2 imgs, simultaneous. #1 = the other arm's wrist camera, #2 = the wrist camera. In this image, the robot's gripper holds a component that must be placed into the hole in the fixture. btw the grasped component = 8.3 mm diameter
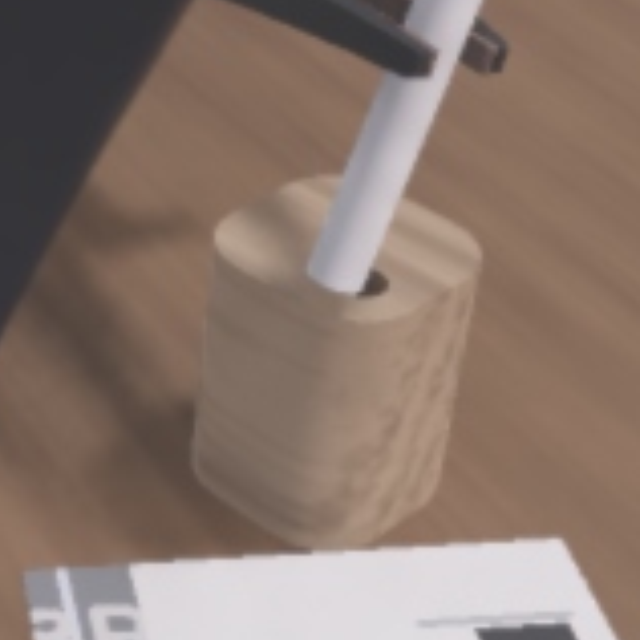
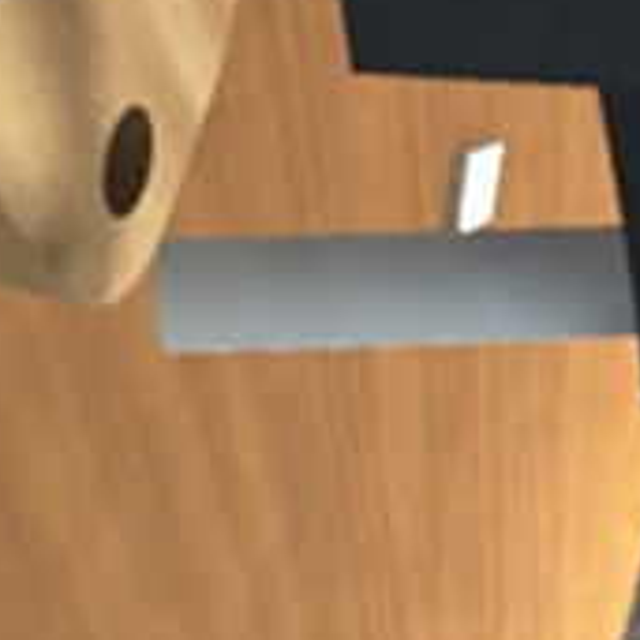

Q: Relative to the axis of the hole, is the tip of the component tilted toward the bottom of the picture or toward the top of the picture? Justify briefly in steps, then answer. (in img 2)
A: Tip at (166, 295)
30 mm back along its center line: (581, 282)
If it were straight, that would be at (569, 378)
The difference has a component of 95.8 px toward the top of the picture
At about 13.87 px/mm, that's 95.8 / 13.87 = 6.9 mm
Its back end leans asin(6.9 / 30) = 13° that way, so its tip points toward the bottom of the picture
So: down
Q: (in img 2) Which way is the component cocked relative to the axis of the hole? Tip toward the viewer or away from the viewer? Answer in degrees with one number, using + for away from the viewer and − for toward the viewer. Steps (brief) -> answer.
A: If it were straight, the component would be seen about 69° from end-on
It's seen about 79° from end-on
Its back end leans 79 - 69 = 10° away from the viewer, so its tip points toward the viewer
So: -10
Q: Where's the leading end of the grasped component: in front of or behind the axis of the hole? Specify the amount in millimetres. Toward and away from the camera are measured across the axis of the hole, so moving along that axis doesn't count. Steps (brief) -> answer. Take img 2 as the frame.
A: Img 2: tip at (166, 295), hole at (129, 162)
Img 1: tip at (333, 278), hole at (359, 281)
Let g be the gap along the axis, d the offset away from img 2's camera, and s the offset downward in img 2
s ≈ 9.0 mm
In img 2 it looks 4.1 mm out along the axis: 0.92 g + 0.39 d - 0.01 s = 4.1
In img 1 it looks -3.7 mm across the axis (right is positive): 0.98 d - 0.21 s = -3.7
Solving: g = 5.3 mm, d = -1.8 mm
So: in front, 1.8 mm
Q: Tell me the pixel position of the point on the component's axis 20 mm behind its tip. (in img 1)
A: (383, 156)
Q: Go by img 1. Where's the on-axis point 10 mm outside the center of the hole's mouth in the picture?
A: (368, 225)
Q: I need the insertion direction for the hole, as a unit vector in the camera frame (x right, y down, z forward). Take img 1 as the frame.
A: [0.00, 0.85, 0.52]
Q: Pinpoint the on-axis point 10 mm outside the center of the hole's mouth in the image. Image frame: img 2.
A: (259, 188)
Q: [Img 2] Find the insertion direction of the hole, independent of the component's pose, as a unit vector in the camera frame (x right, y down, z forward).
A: [-0.98, -0.20, 0.09]
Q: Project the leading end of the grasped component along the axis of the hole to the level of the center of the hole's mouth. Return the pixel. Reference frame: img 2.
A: (95, 280)
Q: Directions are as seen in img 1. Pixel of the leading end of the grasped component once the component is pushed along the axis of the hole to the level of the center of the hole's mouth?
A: (329, 308)
